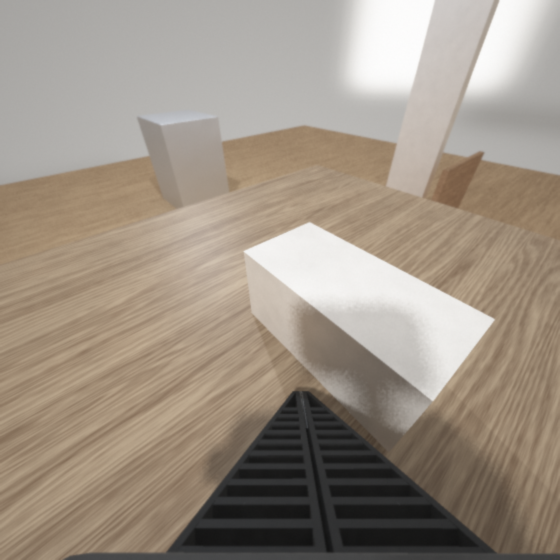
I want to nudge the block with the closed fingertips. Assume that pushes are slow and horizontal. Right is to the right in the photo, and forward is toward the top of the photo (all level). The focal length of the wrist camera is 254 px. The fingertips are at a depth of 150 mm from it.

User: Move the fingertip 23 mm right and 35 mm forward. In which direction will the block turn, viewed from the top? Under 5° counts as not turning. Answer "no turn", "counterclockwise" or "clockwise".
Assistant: no turn

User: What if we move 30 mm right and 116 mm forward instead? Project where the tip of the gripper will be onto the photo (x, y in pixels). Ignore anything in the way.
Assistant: (325, 273)

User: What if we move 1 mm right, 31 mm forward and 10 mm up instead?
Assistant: (300, 344)

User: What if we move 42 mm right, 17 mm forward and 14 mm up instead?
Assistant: (370, 359)
